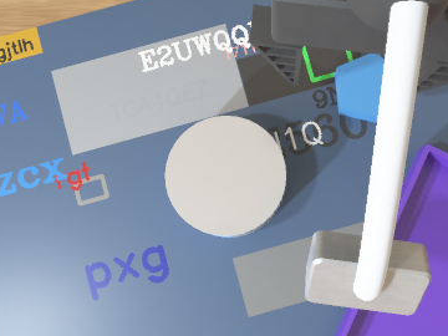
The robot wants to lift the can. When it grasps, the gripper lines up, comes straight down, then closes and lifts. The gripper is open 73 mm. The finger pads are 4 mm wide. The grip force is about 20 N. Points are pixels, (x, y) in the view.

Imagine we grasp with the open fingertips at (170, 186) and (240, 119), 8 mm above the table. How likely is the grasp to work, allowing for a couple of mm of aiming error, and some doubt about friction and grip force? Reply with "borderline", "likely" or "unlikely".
borderline
